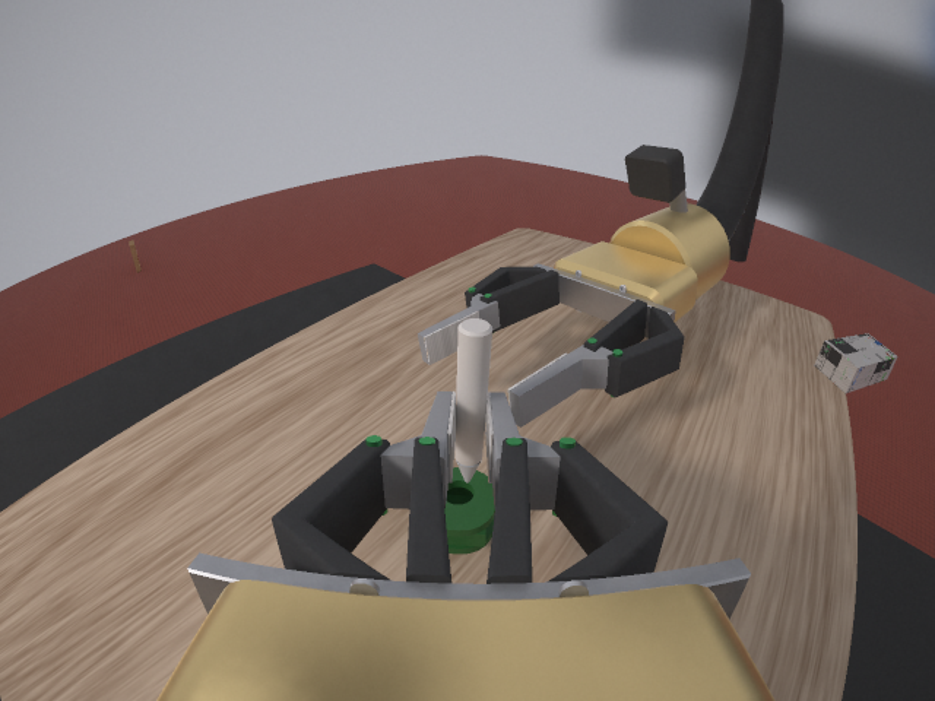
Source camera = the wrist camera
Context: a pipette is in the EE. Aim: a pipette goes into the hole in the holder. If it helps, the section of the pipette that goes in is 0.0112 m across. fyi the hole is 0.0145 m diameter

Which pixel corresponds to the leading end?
(467, 480)

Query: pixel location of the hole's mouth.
(458, 492)

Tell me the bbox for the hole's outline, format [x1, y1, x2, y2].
[442, 480, 474, 504]

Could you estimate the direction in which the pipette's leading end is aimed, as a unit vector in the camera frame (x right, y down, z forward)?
[-0.03, 0.84, 0.55]

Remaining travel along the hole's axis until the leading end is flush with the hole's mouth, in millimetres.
10 mm

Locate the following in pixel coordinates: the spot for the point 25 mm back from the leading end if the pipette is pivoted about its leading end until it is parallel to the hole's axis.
(467, 440)

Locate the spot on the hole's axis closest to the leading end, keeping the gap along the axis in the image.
(458, 478)

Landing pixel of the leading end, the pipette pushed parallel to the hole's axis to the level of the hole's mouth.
(467, 494)

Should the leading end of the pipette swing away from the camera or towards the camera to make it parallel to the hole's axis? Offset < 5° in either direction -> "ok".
ok

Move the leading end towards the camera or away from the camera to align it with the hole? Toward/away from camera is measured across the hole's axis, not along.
Away

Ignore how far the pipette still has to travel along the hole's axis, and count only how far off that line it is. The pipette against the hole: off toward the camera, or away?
toward the camera

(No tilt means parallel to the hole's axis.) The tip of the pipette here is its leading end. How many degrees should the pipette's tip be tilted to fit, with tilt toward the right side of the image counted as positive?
2°
